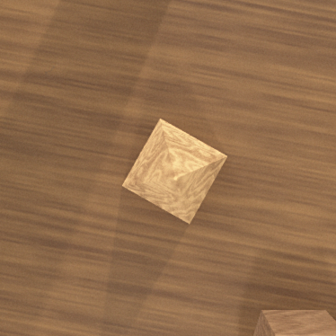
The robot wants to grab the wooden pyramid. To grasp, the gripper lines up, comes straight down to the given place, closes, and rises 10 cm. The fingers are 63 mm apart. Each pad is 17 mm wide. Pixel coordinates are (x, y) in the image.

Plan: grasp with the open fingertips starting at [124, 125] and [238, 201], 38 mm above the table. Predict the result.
It's held firmly, and lifts cleanly.
